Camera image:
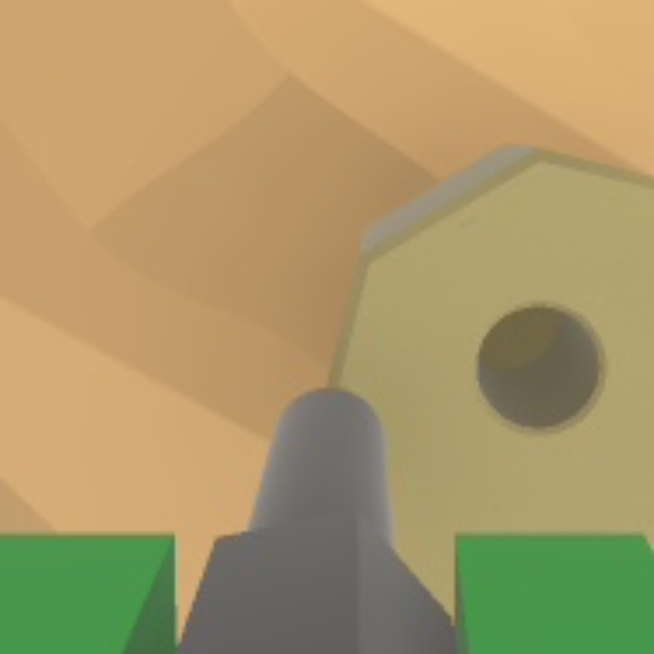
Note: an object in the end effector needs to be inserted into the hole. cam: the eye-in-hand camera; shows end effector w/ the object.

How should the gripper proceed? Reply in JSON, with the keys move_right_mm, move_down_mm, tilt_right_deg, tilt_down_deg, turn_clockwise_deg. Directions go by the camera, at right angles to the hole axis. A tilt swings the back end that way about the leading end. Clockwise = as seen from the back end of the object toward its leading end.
{"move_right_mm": 20.5, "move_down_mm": -7.2, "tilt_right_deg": -1, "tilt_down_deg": 0, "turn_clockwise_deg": 0}
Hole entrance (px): [538, 368]
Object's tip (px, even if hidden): [328, 441]
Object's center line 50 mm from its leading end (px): [312, 621]
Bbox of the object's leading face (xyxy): [280, 394, 376, 489]
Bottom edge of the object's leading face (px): [328, 489]
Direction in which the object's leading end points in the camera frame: [-0.03, -0.05, 1.00]
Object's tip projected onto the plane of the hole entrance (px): [328, 441]
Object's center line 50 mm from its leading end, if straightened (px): [293, 622]
